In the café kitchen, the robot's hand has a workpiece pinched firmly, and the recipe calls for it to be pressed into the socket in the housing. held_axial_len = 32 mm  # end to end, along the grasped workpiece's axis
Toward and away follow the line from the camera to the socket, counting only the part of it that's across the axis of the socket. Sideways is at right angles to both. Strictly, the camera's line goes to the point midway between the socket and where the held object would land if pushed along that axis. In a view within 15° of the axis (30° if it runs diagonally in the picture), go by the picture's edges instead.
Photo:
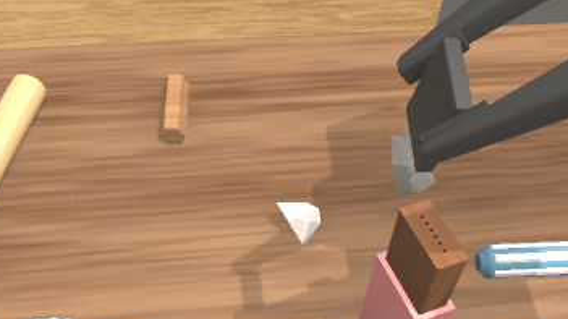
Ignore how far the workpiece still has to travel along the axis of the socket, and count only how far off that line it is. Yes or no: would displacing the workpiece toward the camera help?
No
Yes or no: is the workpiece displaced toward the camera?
Yes
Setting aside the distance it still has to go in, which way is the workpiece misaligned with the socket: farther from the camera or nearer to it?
Nearer
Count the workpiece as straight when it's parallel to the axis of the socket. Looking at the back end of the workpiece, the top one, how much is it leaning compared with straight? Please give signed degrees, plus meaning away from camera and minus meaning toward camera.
-12°
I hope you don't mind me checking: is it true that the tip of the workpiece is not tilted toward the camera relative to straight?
Yes
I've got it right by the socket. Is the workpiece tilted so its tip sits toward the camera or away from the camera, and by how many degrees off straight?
Tip away from the camera, 12°
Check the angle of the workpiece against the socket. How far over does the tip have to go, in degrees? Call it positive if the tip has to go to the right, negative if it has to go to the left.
+9°
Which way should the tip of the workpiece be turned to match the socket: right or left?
Right
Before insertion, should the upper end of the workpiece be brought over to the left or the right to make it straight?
left
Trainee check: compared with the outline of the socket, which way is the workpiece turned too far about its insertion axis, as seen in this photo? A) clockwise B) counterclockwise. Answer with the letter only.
A
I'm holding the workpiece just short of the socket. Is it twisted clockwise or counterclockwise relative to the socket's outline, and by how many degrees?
Clockwise, 18 degrees.
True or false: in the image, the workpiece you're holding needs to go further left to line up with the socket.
False
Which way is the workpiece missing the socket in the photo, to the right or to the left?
It's missing it to the left.
